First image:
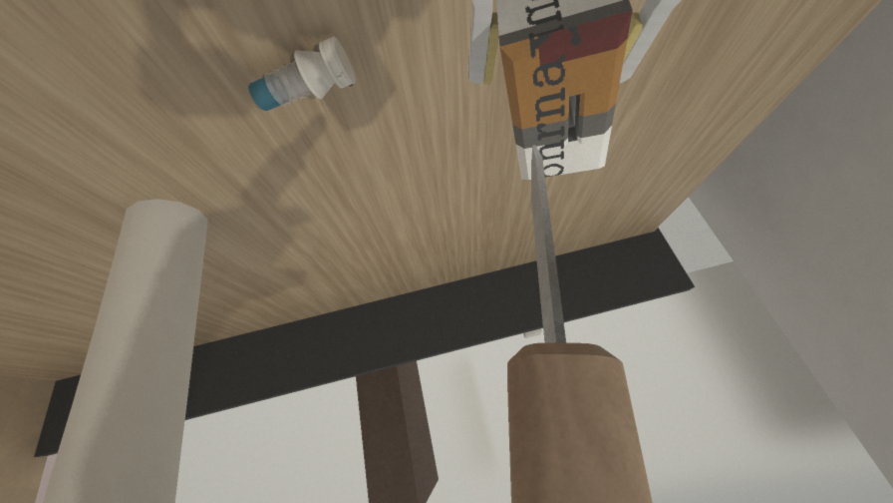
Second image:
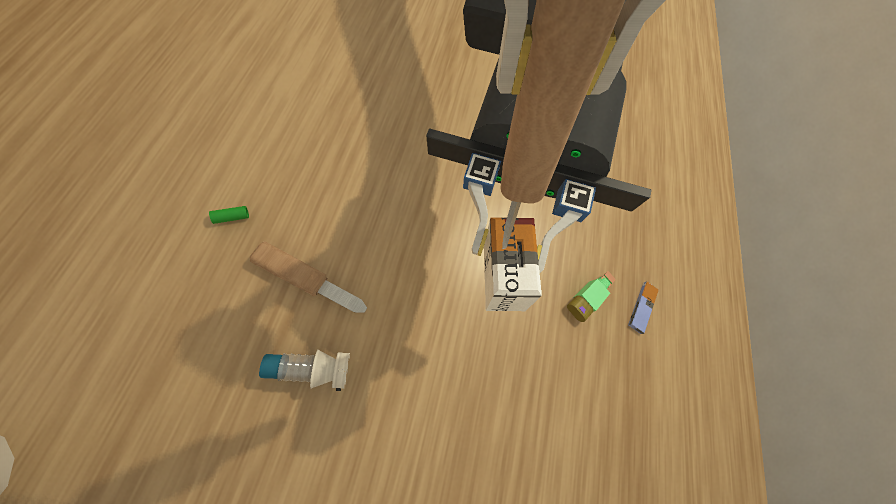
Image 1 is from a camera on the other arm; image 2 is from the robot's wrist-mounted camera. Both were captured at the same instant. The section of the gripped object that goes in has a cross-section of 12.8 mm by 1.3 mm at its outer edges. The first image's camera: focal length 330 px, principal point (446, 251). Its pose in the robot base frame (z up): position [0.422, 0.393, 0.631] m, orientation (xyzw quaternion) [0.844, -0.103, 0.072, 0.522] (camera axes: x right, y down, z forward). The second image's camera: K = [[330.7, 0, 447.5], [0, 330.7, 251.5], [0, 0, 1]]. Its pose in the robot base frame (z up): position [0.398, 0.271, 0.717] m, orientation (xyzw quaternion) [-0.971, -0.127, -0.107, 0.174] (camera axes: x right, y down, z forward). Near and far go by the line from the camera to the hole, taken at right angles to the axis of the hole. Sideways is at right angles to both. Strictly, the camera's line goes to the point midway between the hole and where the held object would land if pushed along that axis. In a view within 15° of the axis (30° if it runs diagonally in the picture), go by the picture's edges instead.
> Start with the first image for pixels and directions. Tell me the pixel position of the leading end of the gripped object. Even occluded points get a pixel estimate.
(533, 154)
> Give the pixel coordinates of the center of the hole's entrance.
(574, 122)
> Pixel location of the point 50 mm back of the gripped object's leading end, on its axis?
(560, 401)
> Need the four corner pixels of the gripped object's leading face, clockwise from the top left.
(532, 145), (535, 145), (534, 162), (531, 162)
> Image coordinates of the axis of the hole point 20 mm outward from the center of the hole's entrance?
(588, 196)
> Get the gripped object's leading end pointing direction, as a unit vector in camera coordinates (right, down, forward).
[0.06, -0.85, 0.52]
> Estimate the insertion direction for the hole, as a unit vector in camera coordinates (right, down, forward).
[0.03, -0.90, 0.43]
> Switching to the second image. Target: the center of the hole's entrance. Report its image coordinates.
(520, 253)
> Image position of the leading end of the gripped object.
(503, 244)
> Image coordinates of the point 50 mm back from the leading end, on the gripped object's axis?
(525, 169)
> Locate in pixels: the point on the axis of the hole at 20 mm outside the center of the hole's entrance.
(530, 236)
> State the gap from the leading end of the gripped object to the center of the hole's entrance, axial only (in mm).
8.0 mm
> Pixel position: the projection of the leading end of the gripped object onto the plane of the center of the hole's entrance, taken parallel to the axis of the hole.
(500, 250)
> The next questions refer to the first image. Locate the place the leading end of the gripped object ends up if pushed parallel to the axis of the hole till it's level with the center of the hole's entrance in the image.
(530, 127)
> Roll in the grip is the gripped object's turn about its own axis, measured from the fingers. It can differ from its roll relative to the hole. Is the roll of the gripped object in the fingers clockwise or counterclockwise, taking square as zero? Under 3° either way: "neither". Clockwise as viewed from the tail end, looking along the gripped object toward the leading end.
clockwise
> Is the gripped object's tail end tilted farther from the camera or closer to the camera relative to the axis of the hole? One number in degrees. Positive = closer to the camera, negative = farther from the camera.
+6
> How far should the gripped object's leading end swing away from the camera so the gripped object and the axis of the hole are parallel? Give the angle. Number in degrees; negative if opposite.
-6
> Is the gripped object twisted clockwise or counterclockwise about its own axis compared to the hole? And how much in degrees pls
clockwise, 8°
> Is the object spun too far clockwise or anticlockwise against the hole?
clockwise
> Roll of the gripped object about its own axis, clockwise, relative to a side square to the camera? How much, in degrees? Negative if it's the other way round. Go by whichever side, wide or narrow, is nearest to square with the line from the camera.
+8
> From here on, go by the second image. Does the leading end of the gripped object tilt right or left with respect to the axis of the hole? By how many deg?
right, 3°
